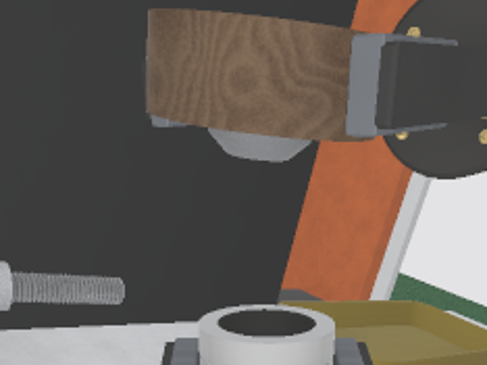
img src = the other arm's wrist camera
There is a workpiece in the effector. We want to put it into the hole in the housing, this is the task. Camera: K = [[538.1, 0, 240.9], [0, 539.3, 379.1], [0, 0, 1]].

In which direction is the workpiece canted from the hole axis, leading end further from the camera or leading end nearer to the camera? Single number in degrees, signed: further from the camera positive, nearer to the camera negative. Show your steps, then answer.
If it were straight, the workpiece would be seen about 90° from end-on
It's seen about 83° from end-on
Its rear end leans 90 - 83 = 7° nearer to the camera, so its leading end points further from the camera
Answer: 7
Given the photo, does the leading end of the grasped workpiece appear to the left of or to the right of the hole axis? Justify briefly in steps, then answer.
Leading end at [257, 155], hole at [266, 321]
Gap along the axis ≈ 44.8 mm
Pushed straight in, it lands at [255, 320]
Its miss has a component of 10.7 px to the left
Scale that way ≈ 3.41 px/mm
Offset = 10.7 / 3.41 = 3.1 mm
Answer: left
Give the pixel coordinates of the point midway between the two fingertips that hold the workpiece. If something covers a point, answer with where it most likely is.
[243, 89]
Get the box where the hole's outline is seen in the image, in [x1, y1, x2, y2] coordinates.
[218, 309, 314, 336]
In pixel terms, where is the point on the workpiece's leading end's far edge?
[258, 151]
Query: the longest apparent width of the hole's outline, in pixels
96
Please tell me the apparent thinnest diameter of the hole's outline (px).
27
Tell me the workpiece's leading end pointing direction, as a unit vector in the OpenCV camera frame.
[-0.10, 0.86, 0.50]
